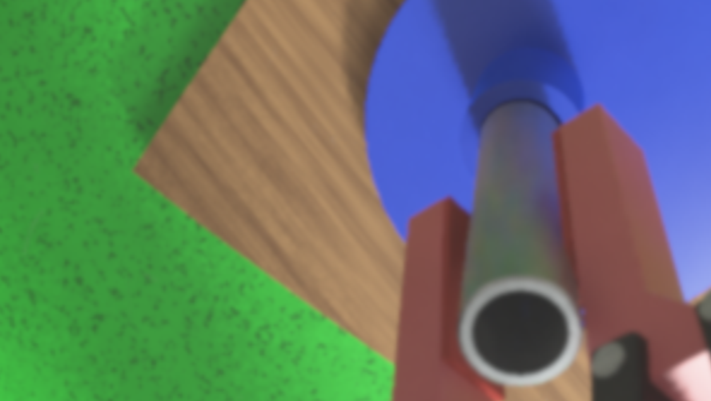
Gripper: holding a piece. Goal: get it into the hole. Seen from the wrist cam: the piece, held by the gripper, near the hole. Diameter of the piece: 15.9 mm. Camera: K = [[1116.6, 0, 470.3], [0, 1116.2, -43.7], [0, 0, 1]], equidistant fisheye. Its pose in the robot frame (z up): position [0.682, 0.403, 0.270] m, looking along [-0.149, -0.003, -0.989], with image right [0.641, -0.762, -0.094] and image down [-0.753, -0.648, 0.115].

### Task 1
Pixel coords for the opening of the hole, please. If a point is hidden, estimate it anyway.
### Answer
(522, 141)
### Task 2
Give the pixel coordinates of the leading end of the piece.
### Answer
(520, 140)
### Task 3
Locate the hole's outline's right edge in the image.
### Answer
(566, 149)
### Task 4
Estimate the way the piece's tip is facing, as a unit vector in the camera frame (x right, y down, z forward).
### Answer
[0.04, -0.13, 0.99]
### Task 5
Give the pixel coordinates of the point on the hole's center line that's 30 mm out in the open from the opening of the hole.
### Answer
(513, 189)
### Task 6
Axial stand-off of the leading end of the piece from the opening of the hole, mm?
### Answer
2 mm
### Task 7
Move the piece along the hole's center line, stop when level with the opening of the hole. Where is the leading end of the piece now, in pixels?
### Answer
(520, 138)
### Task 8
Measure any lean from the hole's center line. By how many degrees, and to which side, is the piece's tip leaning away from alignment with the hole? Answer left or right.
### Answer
3 degrees, left
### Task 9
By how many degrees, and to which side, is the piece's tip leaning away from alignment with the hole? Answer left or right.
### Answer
3 degrees, left
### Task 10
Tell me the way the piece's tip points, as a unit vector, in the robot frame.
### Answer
[-0.02, 0.05, -1.00]
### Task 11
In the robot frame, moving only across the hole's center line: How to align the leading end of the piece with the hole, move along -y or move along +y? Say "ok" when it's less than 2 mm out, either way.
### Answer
ok
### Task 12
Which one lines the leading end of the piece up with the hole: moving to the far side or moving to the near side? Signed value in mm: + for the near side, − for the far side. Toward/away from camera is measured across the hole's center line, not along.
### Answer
-1
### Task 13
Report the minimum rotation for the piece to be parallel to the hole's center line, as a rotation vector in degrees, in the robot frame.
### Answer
[-3, -1, 0]
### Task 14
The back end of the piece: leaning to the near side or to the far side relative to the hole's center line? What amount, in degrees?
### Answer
0°
